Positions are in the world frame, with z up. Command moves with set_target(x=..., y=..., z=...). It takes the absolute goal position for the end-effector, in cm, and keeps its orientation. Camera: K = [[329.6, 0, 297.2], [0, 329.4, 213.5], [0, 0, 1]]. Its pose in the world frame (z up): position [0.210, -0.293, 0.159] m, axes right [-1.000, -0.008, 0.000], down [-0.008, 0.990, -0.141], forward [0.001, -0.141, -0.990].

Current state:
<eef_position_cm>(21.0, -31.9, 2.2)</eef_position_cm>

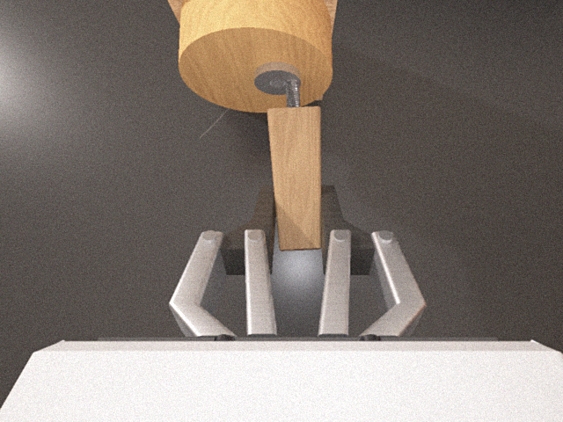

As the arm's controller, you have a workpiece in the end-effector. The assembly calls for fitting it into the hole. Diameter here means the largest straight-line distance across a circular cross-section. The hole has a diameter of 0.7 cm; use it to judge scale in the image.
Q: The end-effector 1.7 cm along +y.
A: set_target(x=21.0, y=-30.2, z=2.2)
